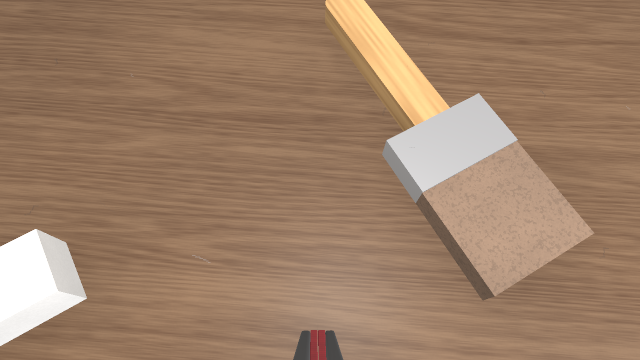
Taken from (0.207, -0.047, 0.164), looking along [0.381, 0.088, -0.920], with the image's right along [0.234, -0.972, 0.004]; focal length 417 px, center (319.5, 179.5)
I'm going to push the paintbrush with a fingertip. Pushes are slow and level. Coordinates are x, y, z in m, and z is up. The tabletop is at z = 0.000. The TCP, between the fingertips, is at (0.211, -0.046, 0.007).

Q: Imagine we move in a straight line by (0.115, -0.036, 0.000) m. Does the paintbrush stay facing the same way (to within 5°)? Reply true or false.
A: true

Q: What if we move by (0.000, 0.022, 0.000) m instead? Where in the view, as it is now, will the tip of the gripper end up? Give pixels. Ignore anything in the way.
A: (257, 331)

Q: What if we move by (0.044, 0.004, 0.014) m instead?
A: (336, 214)

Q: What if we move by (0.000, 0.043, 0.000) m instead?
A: (201, 316)

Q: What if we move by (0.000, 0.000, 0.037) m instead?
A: (317, 343)
